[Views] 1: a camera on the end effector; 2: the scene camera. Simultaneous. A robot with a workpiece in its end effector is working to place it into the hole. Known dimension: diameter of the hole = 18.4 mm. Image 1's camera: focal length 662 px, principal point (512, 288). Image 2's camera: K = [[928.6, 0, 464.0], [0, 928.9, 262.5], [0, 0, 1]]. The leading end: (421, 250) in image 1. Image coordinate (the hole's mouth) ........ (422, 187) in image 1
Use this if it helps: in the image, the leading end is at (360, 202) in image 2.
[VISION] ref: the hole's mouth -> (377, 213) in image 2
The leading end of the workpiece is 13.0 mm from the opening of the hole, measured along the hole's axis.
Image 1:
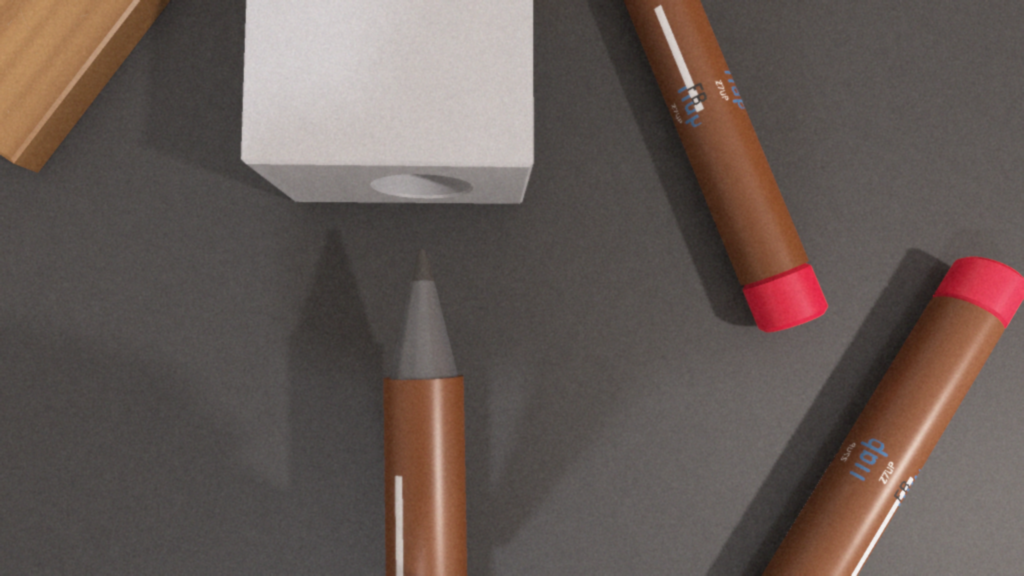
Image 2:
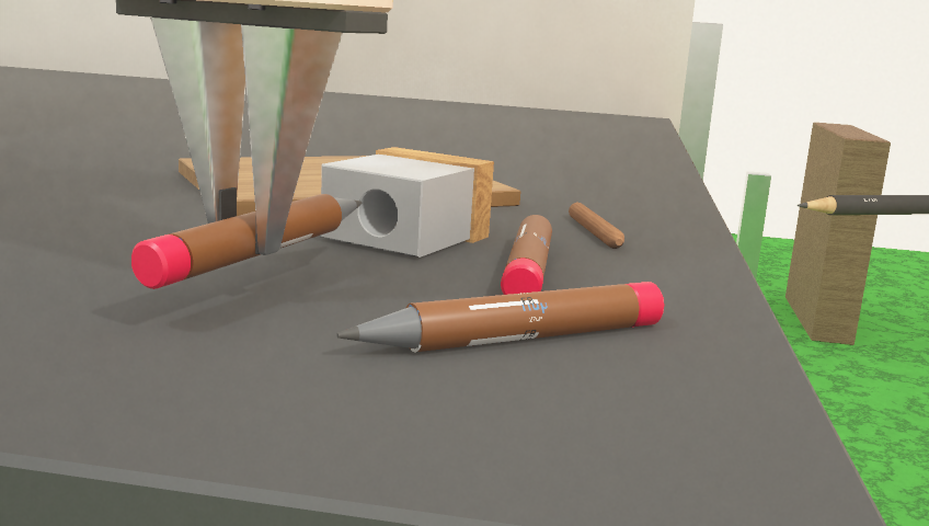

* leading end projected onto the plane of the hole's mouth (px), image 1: (422, 179)
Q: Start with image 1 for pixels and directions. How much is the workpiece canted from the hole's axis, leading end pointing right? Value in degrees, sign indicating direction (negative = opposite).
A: -1.4
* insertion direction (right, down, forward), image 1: [0.00, -1.00, 0.08]
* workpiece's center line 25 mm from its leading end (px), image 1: (424, 390)
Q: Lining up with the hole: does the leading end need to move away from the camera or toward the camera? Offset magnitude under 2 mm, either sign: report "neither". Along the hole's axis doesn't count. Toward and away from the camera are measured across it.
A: away
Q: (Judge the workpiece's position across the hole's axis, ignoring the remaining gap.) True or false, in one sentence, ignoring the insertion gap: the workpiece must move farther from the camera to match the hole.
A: True, it must move farther from the camera.
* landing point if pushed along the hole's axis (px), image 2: (379, 198)
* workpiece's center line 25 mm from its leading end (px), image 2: (322, 214)
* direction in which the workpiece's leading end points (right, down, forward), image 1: [-0.02, -1.00, 0.06]
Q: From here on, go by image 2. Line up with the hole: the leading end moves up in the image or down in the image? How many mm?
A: 5.6 mm down
